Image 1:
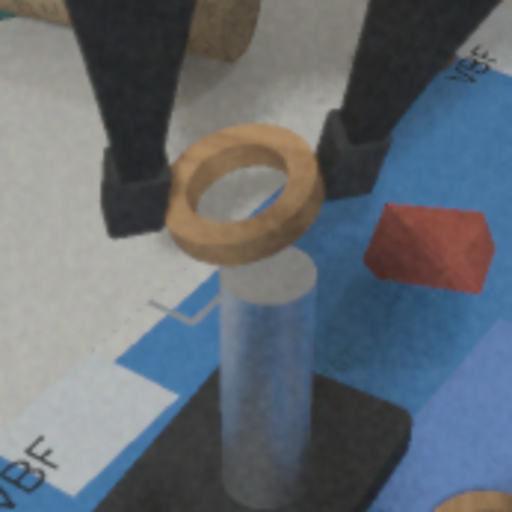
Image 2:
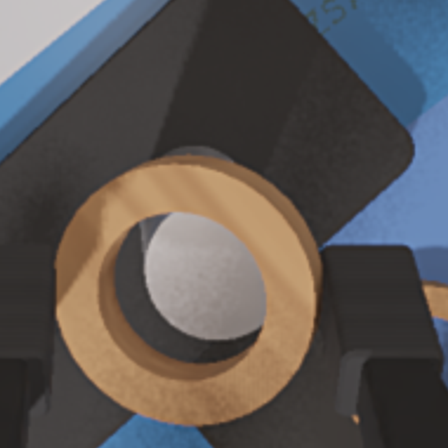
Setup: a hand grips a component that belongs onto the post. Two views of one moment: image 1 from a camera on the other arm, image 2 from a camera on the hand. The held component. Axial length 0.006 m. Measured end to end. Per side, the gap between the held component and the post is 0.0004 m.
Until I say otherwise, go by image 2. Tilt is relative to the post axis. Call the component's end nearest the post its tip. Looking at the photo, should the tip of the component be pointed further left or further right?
It should be pointed further left.
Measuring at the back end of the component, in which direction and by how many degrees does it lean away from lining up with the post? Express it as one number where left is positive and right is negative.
+18°
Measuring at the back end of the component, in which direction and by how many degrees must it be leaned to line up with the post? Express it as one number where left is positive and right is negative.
-18°
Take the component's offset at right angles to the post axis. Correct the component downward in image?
Yes
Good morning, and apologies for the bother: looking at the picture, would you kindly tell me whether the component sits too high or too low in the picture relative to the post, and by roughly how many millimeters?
Too high, by 1.6 mm
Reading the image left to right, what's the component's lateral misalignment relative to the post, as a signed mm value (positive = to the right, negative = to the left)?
-4.1 mm
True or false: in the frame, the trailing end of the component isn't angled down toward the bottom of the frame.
False
